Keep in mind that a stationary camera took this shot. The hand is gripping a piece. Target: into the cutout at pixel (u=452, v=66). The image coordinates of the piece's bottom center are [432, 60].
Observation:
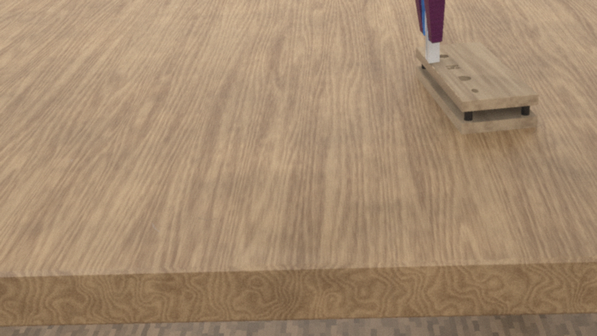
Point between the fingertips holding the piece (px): [431, 37]
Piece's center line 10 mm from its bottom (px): [432, 46]
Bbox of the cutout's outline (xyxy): [445, 64, 460, 69]
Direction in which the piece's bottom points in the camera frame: [0.09, 0.83, 0.55]
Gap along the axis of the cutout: 2 mm
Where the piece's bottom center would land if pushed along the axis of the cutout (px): [432, 62]
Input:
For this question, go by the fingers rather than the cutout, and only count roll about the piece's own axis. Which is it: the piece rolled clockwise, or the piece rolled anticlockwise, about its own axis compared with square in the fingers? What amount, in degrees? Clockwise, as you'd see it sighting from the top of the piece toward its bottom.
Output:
Can't tell exactly from this view: somewhere between 33° clockwise and 8° anticlockwise. A closer look or another angle would help.
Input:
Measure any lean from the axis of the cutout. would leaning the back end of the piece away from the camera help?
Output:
yes
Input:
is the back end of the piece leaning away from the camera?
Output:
no
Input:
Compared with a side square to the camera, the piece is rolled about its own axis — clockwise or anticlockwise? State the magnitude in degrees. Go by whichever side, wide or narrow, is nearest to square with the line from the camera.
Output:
Hard to tell from this view: somewhere between 18° clockwise and 23° anticlockwise. I'd look again from closer, or from another side.
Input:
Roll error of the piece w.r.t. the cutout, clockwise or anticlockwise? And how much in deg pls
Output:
Hard to tell from this view: somewhere between 3° clockwise and 38° anticlockwise. A closer look or another angle would help.
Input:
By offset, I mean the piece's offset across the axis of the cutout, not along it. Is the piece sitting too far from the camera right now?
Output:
Yes
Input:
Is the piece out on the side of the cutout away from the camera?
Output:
Yes
